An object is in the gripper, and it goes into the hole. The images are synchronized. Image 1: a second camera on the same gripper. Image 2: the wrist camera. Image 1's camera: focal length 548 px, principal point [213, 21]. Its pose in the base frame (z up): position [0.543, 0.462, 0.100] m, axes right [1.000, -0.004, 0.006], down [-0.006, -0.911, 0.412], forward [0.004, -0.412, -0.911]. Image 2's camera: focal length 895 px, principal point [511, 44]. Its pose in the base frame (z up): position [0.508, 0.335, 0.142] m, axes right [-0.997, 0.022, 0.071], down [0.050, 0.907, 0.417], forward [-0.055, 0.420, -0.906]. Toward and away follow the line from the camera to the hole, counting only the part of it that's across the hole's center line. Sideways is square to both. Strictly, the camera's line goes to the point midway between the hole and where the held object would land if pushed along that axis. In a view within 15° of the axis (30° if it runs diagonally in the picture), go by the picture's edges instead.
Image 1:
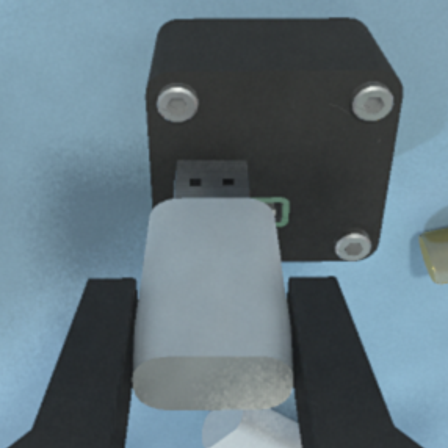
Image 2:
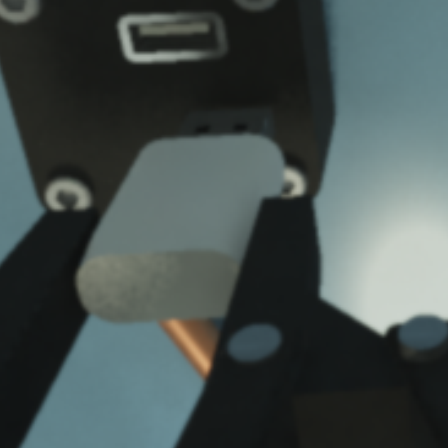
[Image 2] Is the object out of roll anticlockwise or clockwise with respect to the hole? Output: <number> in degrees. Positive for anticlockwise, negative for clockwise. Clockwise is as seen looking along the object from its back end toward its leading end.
0
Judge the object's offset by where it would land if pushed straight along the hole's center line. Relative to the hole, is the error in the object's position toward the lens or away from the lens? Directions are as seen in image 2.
Away from the lens
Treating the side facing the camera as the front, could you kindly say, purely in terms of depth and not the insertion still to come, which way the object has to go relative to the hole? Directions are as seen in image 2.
Toward the front
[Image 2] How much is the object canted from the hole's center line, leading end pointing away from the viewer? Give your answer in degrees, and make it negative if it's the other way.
0
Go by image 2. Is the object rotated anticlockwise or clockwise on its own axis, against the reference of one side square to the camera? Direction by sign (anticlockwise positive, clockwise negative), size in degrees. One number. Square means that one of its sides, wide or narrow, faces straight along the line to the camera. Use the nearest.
28
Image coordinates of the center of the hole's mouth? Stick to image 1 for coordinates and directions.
[249, 212]
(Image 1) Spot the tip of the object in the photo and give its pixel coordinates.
[211, 170]
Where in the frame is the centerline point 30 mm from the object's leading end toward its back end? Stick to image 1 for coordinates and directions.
[212, 331]
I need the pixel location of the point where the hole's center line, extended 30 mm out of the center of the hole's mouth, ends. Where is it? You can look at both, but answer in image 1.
[264, 371]
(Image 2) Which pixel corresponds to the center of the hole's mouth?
[173, 37]
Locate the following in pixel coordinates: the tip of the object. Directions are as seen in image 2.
[232, 122]
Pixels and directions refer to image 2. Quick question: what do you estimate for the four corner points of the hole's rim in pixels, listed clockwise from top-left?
[126, 23], [214, 19], [219, 50], [133, 54]
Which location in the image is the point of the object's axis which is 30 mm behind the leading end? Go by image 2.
[178, 250]
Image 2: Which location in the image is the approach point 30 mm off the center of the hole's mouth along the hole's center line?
[102, 146]
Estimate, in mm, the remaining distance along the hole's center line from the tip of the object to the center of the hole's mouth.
3.2 mm
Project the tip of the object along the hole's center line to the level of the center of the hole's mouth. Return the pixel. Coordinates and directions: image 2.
[237, 111]
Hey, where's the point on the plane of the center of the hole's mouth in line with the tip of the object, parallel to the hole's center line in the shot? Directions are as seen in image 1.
[211, 158]
